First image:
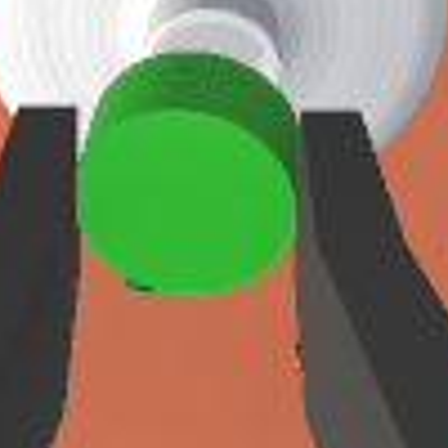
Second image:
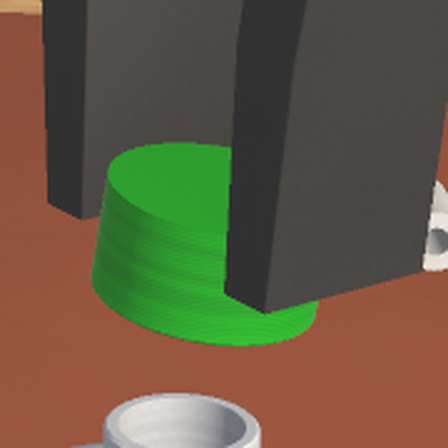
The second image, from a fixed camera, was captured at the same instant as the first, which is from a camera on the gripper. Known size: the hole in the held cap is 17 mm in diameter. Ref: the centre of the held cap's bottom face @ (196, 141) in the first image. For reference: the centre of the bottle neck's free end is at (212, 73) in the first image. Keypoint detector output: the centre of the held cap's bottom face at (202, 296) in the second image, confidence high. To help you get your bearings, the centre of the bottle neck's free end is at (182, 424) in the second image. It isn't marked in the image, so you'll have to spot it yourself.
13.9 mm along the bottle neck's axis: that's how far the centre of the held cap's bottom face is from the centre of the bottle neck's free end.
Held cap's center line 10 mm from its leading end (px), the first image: (184, 198)
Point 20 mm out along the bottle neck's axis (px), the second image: (190, 231)
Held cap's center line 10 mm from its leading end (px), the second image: (220, 199)
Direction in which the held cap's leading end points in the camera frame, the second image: [-0.14, 0.89, 0.42]
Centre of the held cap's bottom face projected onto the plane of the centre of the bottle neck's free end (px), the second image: (196, 429)
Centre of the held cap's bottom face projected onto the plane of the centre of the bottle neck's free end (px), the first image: (196, 77)
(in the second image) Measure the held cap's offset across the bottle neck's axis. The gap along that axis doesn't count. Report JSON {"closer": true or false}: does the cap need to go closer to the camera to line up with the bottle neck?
{"closer": false}
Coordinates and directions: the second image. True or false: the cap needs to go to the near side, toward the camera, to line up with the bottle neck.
False
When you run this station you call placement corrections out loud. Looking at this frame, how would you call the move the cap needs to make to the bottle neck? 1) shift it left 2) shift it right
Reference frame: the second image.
1
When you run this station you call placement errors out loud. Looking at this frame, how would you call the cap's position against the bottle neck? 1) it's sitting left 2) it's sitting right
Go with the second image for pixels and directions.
2
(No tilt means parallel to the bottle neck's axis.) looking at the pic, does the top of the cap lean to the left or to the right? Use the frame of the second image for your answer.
right
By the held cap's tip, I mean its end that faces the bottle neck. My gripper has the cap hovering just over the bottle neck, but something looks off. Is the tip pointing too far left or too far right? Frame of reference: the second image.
Too far left.
